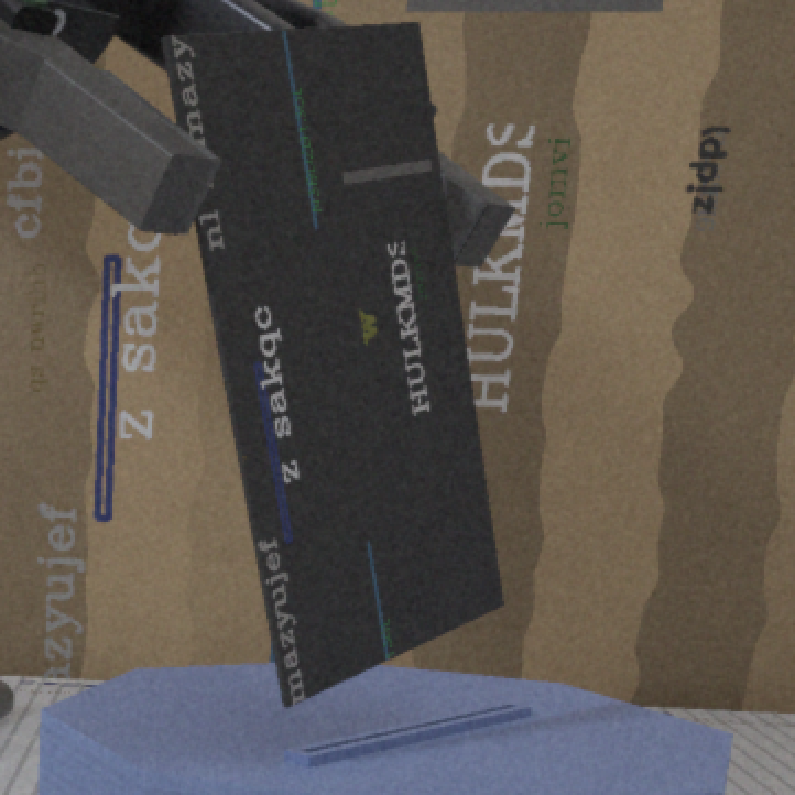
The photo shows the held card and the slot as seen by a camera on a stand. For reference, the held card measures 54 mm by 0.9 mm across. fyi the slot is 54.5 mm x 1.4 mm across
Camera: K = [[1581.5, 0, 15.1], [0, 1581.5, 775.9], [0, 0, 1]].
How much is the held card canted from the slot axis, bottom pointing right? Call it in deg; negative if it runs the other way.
13.5

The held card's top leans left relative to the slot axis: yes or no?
yes

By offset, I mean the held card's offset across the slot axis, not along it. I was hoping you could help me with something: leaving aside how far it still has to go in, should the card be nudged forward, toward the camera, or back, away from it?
back

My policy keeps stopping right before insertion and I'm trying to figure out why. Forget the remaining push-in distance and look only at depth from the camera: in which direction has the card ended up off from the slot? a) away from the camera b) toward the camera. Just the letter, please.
b

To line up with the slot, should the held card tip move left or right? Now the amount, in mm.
right, 3.2 mm

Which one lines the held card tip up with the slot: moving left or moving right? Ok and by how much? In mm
right, 3.2 mm

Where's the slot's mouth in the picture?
(417, 726)

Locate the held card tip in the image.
(401, 653)

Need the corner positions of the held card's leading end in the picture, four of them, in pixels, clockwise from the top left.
(289, 705), (494, 608), (499, 608), (295, 705)

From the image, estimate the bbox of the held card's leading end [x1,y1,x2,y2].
[289, 608, 499, 705]

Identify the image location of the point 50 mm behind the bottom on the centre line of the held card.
(344, 304)

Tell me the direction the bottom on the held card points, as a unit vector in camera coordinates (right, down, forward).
[0.22, 0.95, 0.24]

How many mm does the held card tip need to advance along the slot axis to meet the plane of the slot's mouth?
11.8 mm

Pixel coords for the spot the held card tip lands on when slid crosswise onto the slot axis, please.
(424, 649)

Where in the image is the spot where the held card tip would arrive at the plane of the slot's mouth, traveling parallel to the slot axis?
(394, 732)
